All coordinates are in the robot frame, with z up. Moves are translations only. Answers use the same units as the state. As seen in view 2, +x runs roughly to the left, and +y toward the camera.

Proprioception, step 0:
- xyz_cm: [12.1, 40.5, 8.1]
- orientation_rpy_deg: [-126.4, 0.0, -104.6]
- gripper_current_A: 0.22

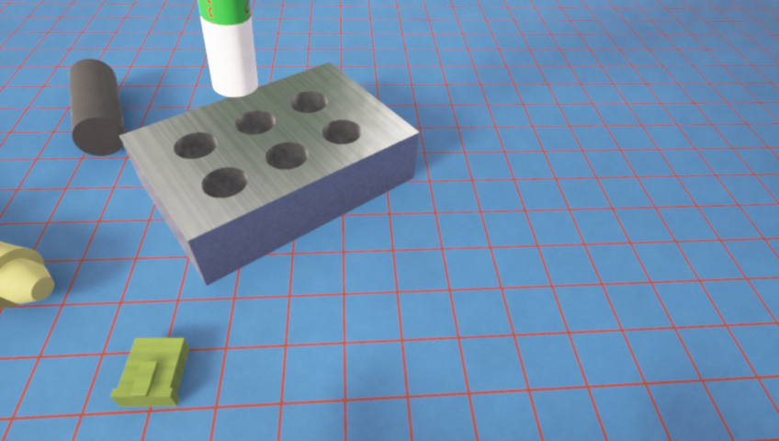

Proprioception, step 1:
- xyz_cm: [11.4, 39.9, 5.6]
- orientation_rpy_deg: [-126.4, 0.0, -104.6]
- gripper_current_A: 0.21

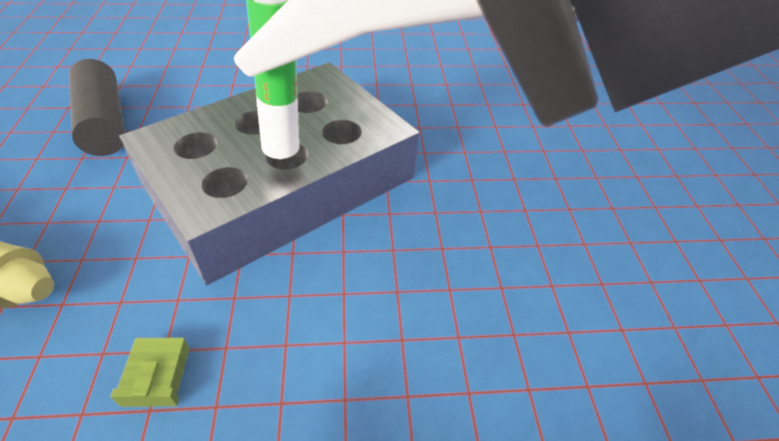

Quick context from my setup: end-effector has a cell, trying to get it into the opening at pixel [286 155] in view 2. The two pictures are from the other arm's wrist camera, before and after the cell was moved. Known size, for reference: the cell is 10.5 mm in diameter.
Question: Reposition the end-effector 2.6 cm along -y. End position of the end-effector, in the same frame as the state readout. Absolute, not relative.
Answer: [11.4, 37.3, 5.6]

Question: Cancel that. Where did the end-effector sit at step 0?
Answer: [12.1, 40.5, 8.1]

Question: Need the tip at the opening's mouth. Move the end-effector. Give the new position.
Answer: [11.3, 39.6, 5.0]

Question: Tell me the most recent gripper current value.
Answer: 0.21 A
